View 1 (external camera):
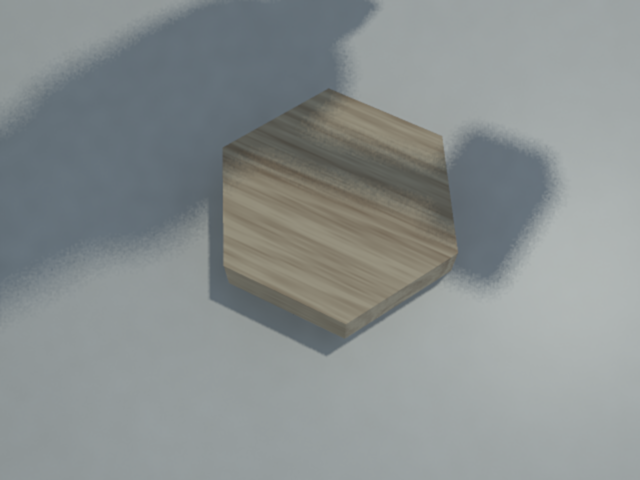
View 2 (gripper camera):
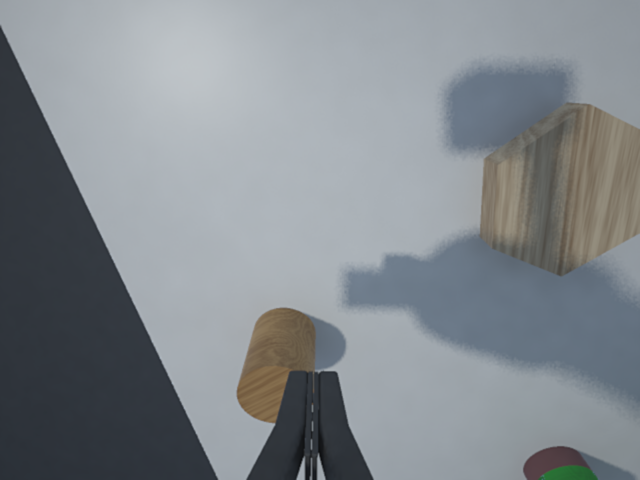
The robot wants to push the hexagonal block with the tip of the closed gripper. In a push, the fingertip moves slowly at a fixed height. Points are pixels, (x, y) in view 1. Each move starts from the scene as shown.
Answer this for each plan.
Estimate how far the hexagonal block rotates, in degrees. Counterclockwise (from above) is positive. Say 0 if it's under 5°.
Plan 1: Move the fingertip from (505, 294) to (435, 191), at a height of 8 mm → 20
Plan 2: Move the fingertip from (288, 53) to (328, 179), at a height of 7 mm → 0
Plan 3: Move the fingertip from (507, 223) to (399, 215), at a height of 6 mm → 0
